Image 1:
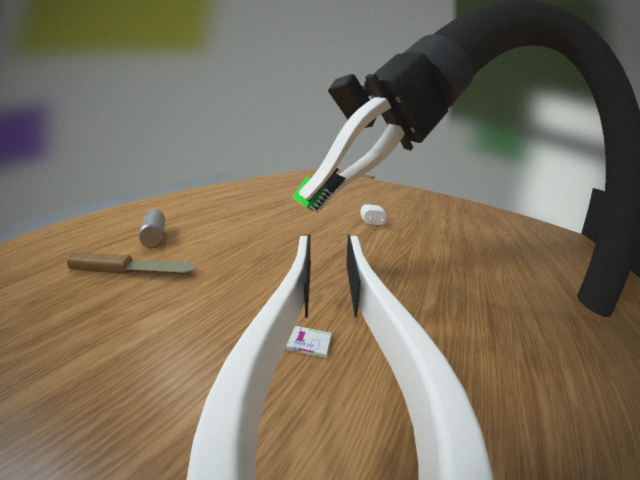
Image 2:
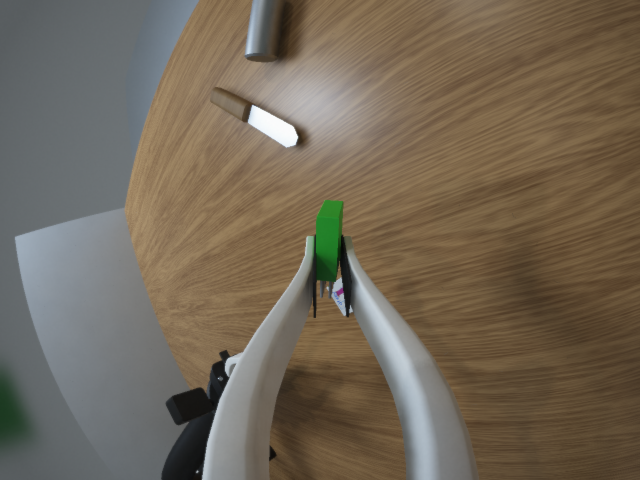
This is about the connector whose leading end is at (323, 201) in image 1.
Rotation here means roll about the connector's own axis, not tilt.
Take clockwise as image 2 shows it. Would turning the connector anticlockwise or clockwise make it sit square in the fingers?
Anticlockwise

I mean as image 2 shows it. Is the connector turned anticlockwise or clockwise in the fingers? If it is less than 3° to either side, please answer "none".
Clockwise
